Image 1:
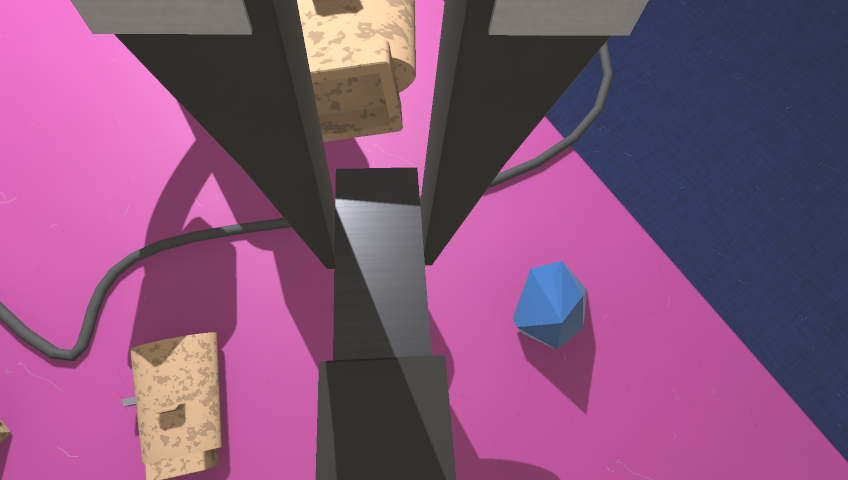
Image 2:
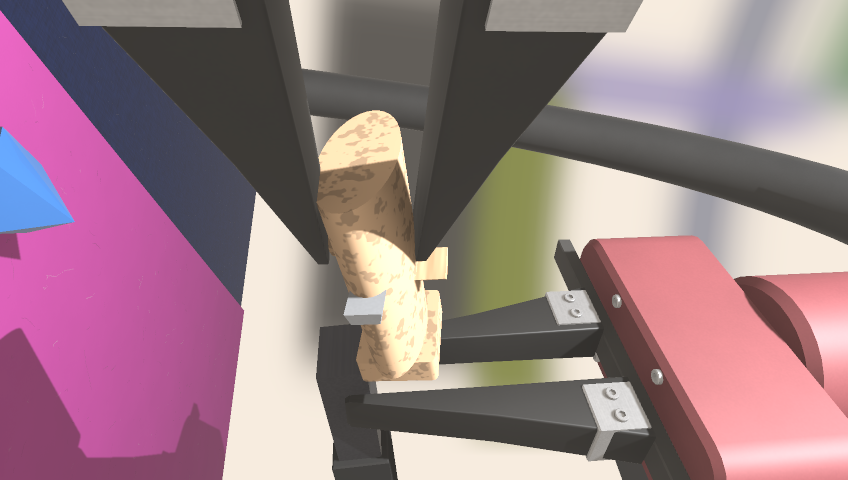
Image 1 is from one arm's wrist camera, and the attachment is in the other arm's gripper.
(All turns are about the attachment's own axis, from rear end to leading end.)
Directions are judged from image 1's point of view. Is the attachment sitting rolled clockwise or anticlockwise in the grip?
Anticlockwise
